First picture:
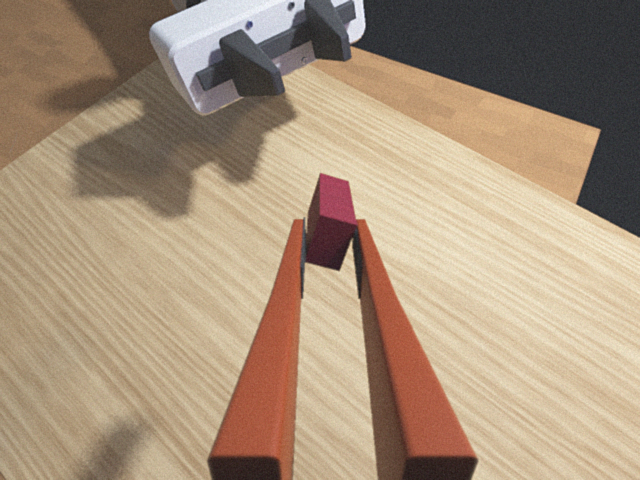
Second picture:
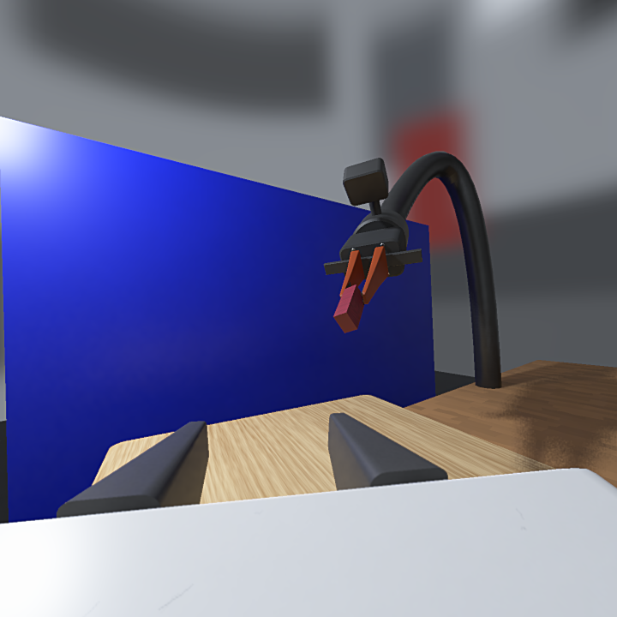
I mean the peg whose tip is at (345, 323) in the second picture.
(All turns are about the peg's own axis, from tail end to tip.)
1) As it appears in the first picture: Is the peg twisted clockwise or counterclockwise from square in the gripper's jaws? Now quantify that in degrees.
clockwise, 16.7 degrees

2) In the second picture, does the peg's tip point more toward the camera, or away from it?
toward

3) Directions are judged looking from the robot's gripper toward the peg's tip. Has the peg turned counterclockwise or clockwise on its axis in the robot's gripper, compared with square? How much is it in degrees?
clockwise, 16.7 degrees

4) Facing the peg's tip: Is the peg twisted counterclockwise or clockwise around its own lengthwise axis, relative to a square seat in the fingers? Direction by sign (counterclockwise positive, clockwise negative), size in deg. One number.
16.7

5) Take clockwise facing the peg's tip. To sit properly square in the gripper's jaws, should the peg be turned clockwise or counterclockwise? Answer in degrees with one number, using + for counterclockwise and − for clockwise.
-16.7
